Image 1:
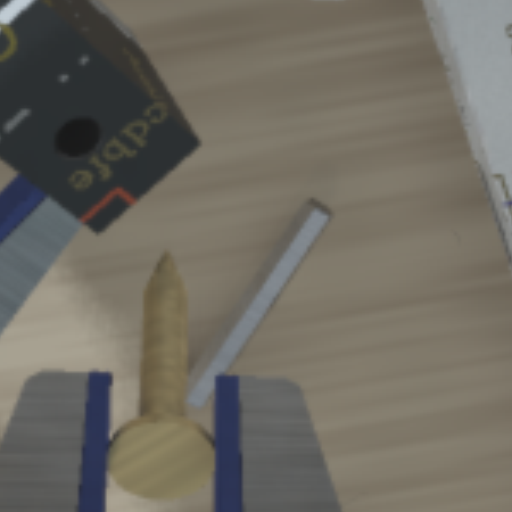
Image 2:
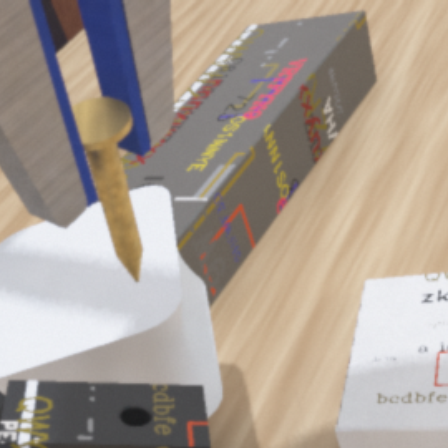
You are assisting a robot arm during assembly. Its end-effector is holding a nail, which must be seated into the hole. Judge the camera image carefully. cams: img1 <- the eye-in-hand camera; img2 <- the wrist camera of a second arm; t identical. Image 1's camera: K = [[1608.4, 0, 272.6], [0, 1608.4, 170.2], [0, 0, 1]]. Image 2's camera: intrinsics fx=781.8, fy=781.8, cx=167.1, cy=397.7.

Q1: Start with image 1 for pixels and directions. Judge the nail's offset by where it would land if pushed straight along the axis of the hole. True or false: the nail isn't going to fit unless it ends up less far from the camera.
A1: False

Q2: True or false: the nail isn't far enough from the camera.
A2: True

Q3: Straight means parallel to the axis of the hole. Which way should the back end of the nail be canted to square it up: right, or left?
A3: It should be canted right.

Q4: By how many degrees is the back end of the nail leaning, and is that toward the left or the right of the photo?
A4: 18.0°, toward the left.

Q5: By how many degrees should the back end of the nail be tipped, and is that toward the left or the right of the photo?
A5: 18.0°, toward the right.

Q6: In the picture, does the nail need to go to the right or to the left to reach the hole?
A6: It needs to go to the left.

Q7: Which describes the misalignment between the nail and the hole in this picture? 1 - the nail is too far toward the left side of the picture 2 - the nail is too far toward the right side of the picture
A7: 2

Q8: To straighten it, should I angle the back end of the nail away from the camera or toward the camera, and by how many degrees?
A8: Away from the camera, 8.9 degrees

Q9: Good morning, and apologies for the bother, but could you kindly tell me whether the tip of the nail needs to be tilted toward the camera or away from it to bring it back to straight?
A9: Toward
